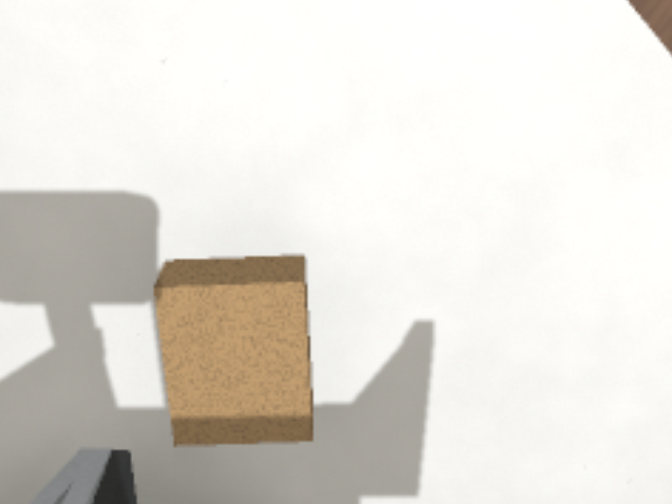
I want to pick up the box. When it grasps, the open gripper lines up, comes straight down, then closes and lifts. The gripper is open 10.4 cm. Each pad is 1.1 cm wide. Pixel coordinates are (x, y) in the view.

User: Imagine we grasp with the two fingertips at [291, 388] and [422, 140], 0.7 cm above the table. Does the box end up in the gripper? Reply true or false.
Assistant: false
